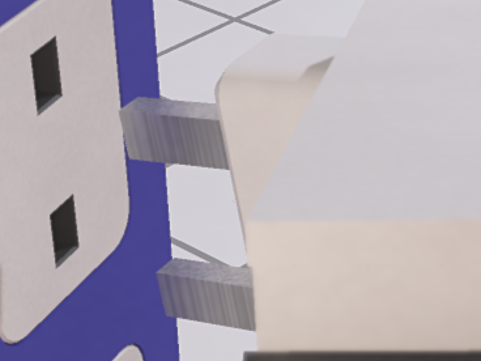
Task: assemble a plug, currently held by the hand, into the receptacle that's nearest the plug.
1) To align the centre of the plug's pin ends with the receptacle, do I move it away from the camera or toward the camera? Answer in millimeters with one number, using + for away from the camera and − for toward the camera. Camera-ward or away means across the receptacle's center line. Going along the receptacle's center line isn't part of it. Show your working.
Tip at [149, 208], receptacle at [55, 155]
Gap along the axis ≈ 13.0 mm
Pushed straight in, it lands at [59, 189]
Its miss has a component of 10.6 px away from the camera
Scale that way ≈ 4.0 px/mm
Offset = 10.6 / 4.0 = 2.6 mm
Answer: -2.6
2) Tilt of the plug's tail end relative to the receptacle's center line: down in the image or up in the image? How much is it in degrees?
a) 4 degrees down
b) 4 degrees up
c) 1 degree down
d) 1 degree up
b
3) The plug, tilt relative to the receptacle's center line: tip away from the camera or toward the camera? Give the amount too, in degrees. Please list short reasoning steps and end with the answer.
Tip at [149, 208]
10 mm back along its center line: [215, 217]
If it were straight, that would be at [221, 225]
The difference has a component of 6.2 px toward the camera
At about 3.43 px/mm, that's 6.2 / 3.43 = 1.8 mm
Its tail end leans asin(1.8 / 10) = 10° that way, so its tip points away from the camera
Answer: Away, 10 degrees
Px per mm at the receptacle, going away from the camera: 4.0
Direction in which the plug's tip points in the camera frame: [-0.81, -0.15, 0.57]
